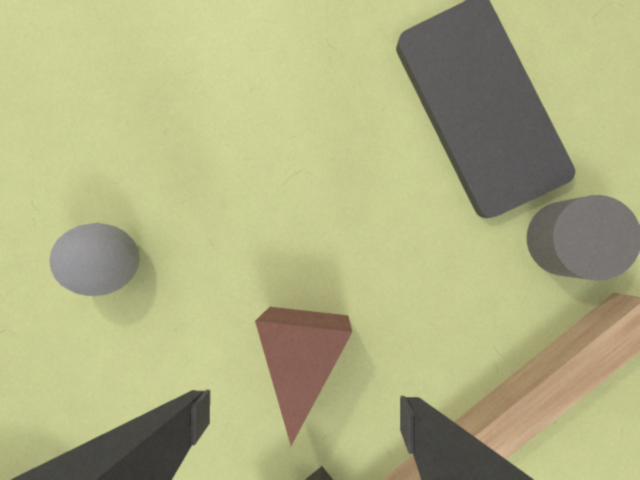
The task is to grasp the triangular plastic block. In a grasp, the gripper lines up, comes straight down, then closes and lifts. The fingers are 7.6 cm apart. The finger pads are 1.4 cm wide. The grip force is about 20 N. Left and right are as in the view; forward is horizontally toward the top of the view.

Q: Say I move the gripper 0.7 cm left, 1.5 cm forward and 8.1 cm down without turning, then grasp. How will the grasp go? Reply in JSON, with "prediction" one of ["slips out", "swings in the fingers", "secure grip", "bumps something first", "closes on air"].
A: {"prediction": "secure grip"}

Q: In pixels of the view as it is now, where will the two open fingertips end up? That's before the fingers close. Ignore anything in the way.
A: (248, 321) and (362, 323)
